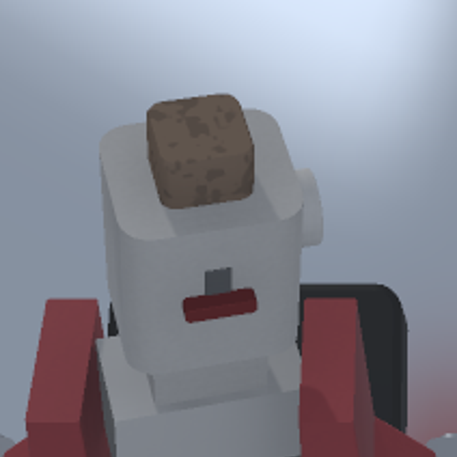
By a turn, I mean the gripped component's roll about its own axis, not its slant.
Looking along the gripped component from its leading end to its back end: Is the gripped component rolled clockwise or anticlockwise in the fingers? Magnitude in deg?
Anticlockwise, 16.2 deg

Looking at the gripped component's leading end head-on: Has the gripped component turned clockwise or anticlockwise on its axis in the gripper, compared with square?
Anticlockwise

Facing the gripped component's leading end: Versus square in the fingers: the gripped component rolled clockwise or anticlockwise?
Anticlockwise

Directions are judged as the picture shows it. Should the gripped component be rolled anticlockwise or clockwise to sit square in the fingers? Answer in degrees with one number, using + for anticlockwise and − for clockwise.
-16.2
